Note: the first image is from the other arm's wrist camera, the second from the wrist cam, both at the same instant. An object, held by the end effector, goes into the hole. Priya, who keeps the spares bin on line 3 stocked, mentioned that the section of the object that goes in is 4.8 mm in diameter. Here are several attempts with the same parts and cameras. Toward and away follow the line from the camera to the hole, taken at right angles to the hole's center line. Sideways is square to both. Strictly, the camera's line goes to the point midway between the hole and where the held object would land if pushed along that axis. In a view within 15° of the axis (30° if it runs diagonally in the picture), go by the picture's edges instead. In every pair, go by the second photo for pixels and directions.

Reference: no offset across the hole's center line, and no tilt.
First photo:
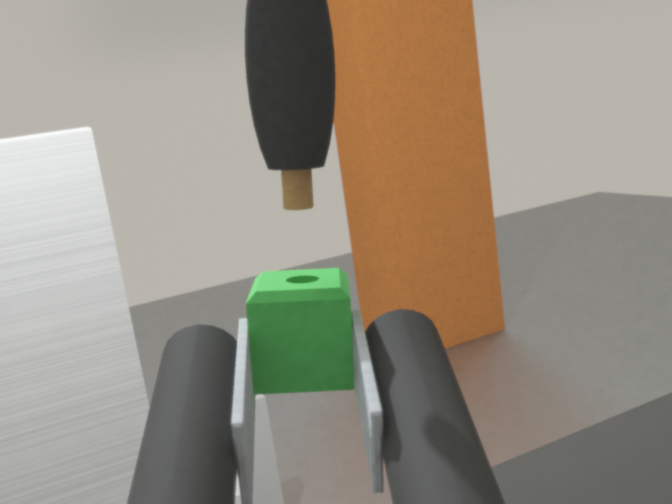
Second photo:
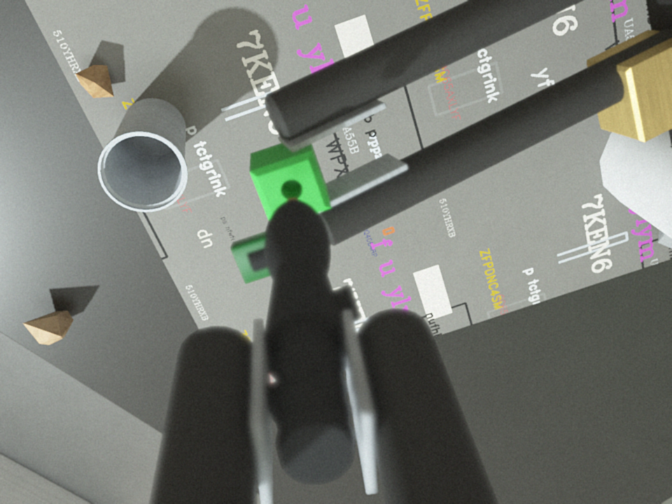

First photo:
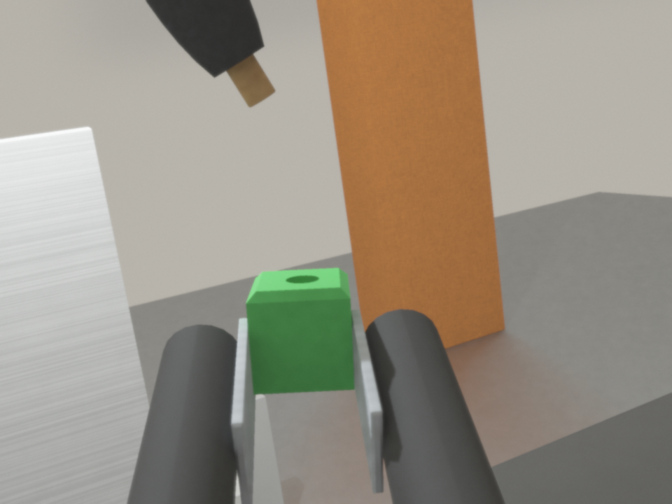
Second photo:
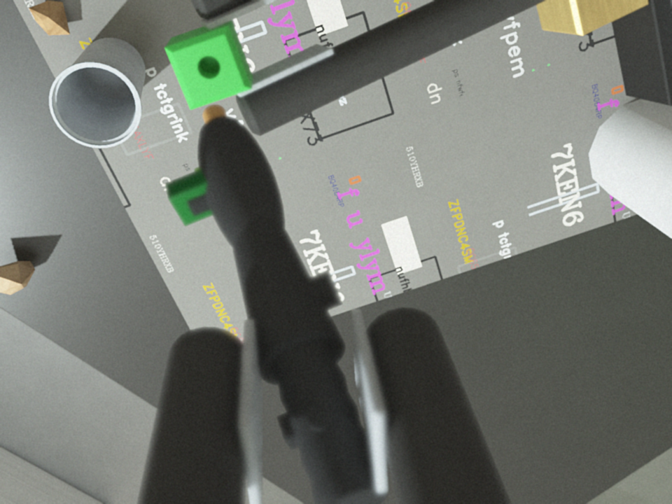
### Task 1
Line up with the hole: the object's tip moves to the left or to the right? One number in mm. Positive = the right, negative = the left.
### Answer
-2.6
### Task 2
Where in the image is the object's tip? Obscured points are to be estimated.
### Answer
(213, 113)
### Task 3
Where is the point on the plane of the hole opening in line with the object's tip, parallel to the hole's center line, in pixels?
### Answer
(221, 83)
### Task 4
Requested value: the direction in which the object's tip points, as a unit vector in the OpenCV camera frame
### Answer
[-0.32, -0.74, 0.59]
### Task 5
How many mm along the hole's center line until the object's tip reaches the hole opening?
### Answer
28.3 mm

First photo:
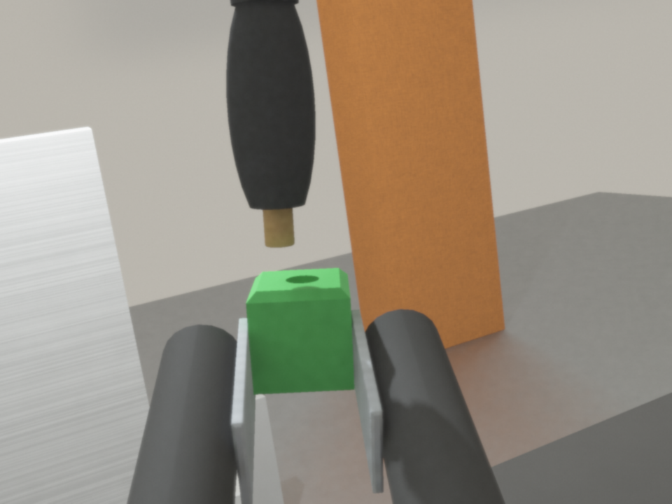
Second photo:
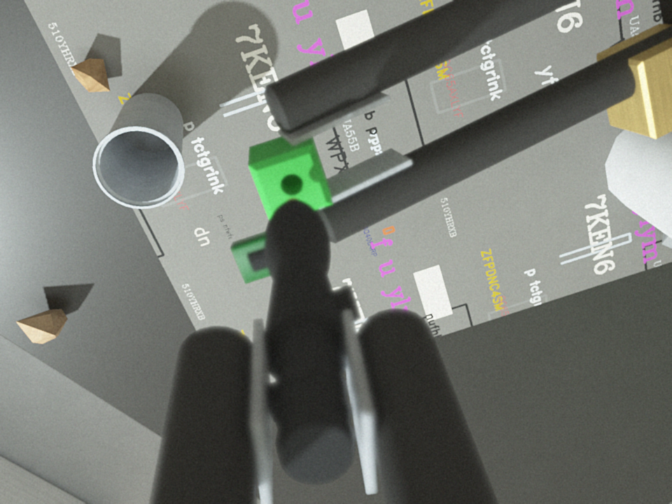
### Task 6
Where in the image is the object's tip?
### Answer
(293, 207)
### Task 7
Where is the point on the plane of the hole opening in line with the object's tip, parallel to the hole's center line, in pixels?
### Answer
(292, 198)
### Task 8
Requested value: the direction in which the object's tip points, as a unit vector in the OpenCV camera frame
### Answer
[-0.09, -0.42, 0.90]
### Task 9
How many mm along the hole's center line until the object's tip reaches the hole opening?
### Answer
5.5 mm

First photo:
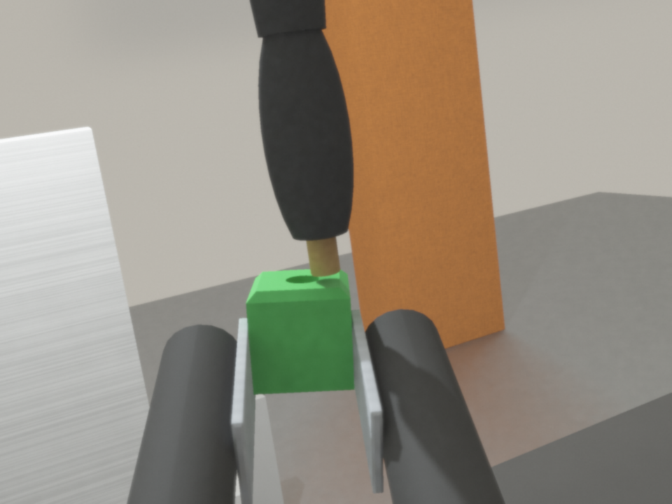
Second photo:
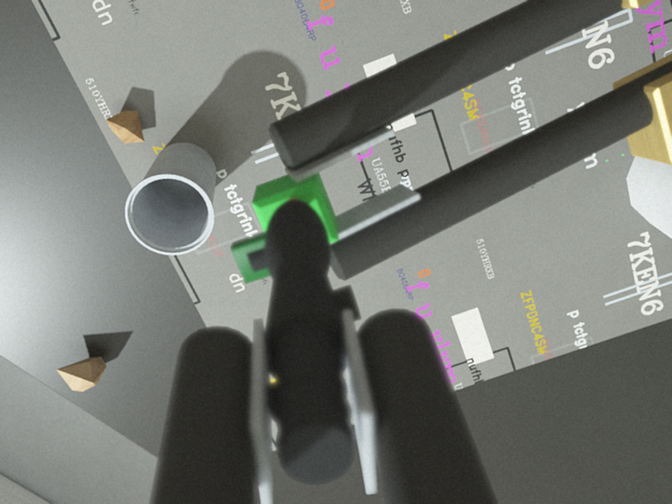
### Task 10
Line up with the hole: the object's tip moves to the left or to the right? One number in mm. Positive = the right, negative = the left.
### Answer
0.9
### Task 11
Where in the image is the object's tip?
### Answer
(293, 207)
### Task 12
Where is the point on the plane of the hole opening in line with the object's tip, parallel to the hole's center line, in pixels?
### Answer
(293, 205)
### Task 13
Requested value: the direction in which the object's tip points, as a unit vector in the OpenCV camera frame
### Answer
[-0.09, -0.42, 0.90]
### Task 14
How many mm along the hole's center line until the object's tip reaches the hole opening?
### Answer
1.1 mm

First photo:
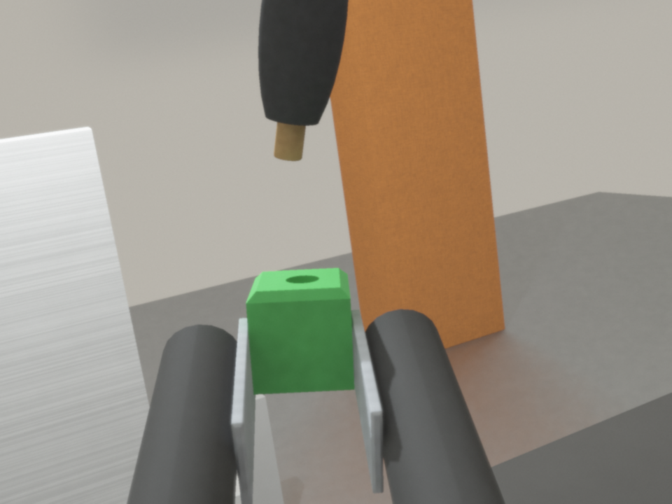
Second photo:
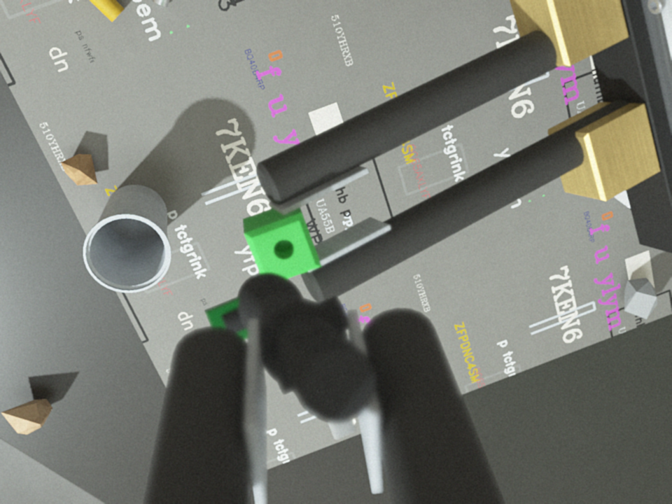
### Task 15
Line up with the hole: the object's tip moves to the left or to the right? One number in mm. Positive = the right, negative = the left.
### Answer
8.1
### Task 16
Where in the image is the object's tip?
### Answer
(258, 291)
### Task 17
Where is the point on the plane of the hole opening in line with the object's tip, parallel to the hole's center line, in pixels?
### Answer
(255, 266)
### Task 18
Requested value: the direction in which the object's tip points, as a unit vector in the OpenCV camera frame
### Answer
[-0.22, -0.09, 0.97]
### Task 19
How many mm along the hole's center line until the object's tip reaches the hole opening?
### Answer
18.7 mm

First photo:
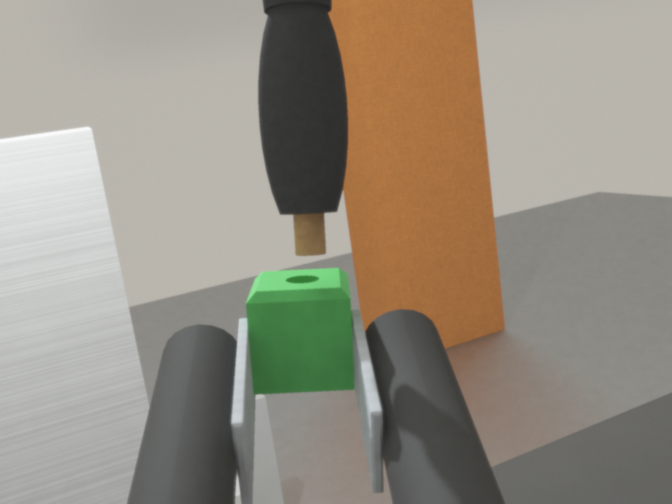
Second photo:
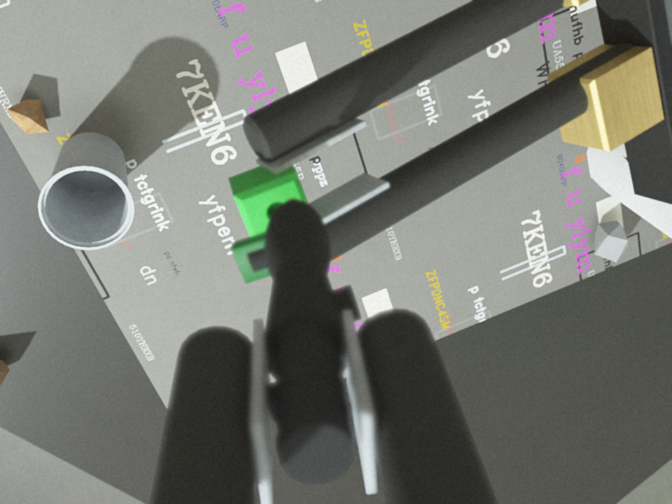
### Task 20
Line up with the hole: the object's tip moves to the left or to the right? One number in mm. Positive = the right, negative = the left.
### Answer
-3.9
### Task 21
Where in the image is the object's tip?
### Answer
(293, 207)
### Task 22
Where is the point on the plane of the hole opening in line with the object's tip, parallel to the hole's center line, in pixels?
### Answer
(290, 200)
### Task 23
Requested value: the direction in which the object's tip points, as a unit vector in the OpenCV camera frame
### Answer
[-0.09, -0.42, 0.90]
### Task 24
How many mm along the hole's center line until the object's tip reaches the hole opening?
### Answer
4.7 mm
